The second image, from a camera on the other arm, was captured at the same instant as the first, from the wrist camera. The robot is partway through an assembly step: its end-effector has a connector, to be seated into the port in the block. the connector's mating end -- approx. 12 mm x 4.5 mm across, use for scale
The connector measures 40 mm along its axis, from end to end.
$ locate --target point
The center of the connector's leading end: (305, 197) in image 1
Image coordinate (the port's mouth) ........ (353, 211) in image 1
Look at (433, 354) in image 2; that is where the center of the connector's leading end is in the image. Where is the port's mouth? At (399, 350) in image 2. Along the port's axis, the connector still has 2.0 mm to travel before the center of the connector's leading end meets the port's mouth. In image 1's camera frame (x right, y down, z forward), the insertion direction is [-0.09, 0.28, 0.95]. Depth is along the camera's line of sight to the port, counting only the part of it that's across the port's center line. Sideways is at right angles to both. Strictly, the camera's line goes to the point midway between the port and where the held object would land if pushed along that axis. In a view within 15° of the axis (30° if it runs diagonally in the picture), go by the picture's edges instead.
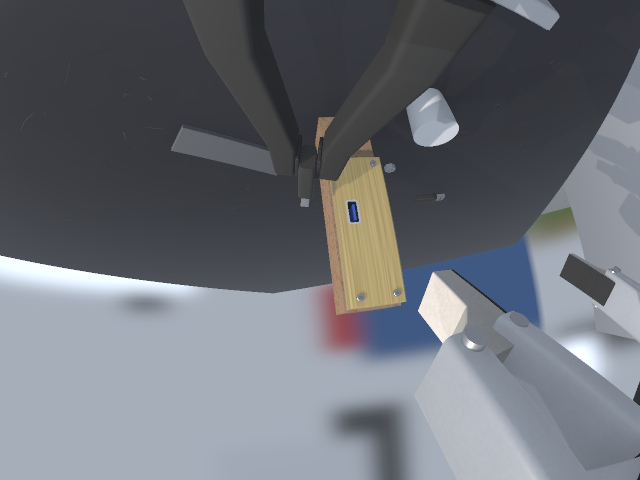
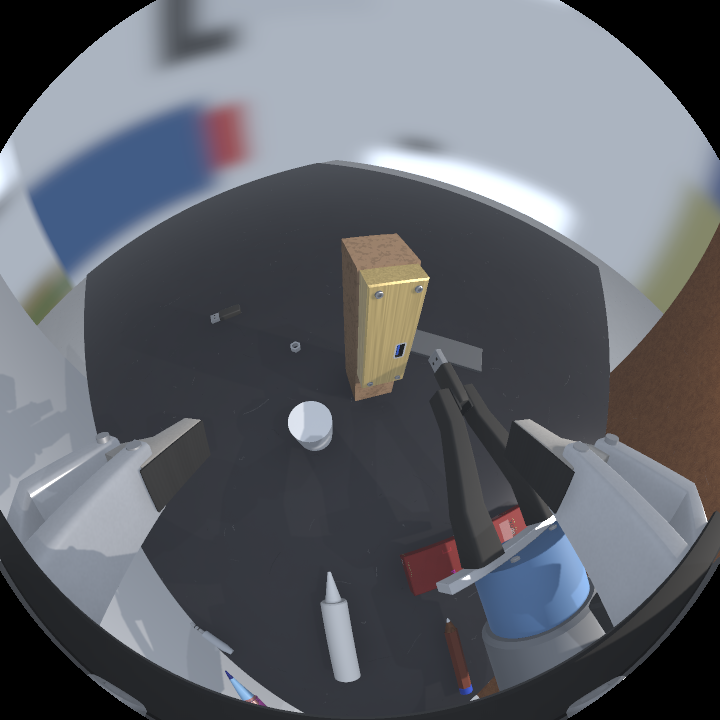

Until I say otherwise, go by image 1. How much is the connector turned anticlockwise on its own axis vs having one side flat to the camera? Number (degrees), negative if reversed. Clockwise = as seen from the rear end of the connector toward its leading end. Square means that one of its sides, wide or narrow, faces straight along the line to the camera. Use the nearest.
-3
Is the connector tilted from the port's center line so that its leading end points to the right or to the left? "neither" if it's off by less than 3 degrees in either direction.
neither
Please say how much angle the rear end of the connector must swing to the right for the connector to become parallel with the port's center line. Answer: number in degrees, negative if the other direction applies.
2
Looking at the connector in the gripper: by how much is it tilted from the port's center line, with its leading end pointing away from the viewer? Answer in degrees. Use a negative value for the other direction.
-1
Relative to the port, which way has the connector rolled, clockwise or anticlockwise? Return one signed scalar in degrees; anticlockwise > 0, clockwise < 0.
-11
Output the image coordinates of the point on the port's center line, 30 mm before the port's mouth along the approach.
(365, 188)
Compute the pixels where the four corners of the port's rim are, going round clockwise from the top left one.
(347, 201), (355, 201), (359, 221), (350, 222)
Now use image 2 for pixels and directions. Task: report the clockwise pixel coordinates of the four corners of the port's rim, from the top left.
(397, 345), (405, 343), (402, 356), (394, 357)
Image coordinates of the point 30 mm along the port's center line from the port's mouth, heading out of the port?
(418, 391)
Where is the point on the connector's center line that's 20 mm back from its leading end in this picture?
(446, 378)
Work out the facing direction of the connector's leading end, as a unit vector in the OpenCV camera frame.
[-0.29, -0.80, 0.53]
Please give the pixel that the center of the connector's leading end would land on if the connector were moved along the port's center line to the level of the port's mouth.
(432, 352)
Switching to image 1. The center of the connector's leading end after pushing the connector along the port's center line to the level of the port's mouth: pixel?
(305, 198)
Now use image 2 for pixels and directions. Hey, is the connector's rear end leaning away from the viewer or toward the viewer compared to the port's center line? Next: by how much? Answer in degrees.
2 degrees away
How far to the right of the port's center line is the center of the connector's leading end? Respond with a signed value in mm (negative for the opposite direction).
18.8
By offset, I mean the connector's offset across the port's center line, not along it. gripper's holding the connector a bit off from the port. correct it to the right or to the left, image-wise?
to the left
